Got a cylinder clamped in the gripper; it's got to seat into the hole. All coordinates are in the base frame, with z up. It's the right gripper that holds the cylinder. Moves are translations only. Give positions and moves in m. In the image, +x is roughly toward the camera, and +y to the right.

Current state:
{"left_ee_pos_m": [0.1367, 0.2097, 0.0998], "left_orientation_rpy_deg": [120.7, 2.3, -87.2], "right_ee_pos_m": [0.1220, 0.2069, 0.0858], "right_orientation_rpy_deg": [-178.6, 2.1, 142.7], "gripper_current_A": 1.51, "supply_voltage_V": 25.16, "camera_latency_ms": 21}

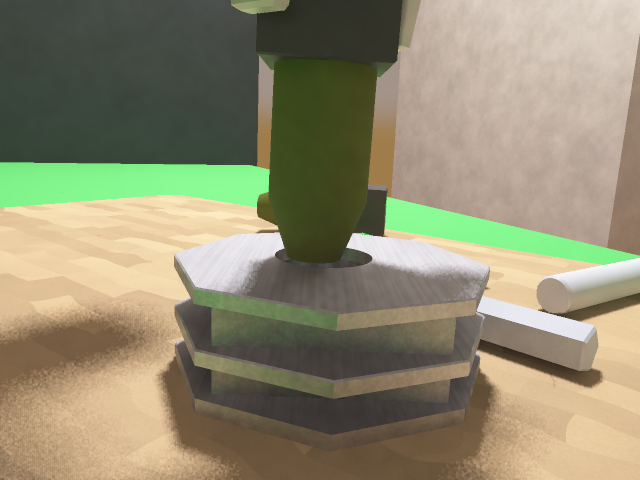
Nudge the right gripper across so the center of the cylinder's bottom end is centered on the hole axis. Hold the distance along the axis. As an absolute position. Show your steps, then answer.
Now at [0.1220, 0.2069, 0.0858]
Move by [-0.0030, 0.0025, 0.0000]
x: 0.1220 - 0.0030 = 0.1190
y: 0.2069 + 0.0025 = 0.2094
z: 0.0858 + 0.0000 = 0.0858
Final answer: [0.1190, 0.2094, 0.0858]
